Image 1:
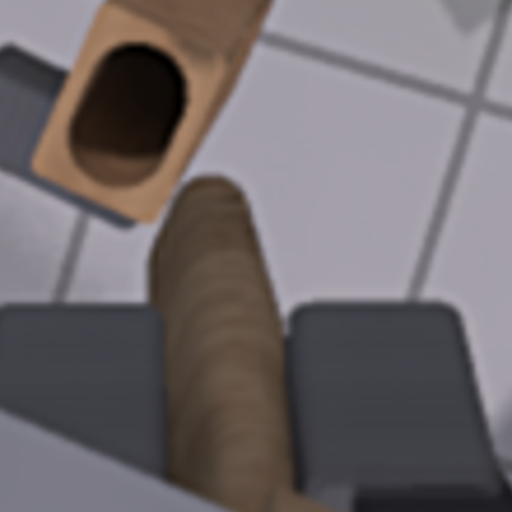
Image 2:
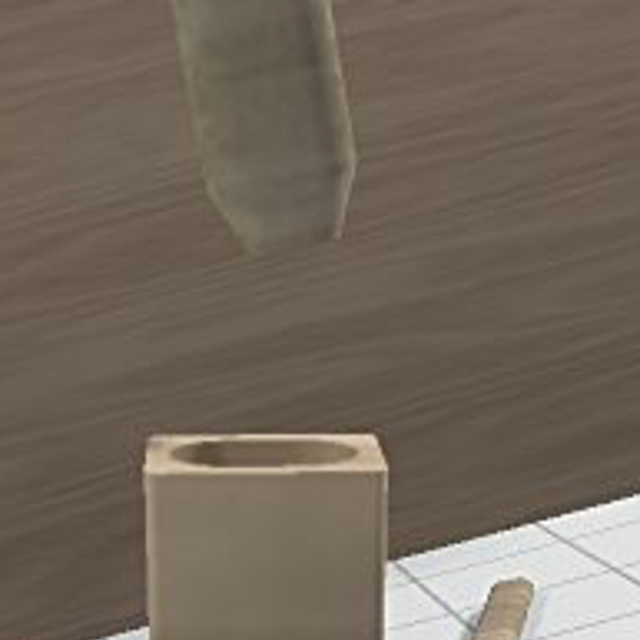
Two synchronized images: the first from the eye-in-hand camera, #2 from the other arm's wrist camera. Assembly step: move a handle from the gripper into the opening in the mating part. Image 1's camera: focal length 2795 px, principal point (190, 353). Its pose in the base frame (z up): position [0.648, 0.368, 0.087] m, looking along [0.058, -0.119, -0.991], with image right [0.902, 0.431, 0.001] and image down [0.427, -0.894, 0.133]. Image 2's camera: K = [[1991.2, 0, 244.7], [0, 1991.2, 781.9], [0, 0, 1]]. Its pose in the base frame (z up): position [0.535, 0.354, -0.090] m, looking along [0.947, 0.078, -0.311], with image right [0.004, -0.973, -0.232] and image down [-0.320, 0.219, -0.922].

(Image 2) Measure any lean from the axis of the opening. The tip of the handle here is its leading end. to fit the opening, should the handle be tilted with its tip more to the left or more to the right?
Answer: left
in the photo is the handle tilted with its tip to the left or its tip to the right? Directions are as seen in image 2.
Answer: right
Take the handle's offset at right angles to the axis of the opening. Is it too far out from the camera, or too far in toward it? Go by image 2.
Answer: Too far out from the camera, 8 mm.
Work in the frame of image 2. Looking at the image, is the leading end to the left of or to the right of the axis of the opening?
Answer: right
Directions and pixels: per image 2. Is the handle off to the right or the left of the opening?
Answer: It's off to the right.
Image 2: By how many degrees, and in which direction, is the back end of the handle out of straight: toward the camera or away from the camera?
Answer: 5°, away from the camera
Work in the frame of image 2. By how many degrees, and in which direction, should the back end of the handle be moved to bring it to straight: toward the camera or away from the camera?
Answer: 5°, toward the camera
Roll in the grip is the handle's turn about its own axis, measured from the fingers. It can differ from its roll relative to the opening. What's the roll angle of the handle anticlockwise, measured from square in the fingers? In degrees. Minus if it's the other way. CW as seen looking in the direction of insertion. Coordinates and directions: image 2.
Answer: -25
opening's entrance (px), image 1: (127, 115)
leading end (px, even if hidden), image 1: (197, 229)
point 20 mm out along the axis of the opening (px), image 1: (75, 187)
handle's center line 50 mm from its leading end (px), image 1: (217, 372)
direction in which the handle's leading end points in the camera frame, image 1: [-0.02, -0.18, 0.98]
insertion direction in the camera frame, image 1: [0.14, -0.31, 0.94]
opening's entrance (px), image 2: (263, 452)
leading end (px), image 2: (294, 246)
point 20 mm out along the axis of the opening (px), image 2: (262, 80)
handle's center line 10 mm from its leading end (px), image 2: (262, 69)
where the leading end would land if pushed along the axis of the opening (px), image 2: (294, 424)
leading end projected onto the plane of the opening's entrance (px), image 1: (218, 190)
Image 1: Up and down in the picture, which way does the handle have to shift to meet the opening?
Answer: Up
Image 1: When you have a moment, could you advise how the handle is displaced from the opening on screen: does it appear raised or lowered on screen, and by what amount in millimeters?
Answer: Lowered, 5 mm
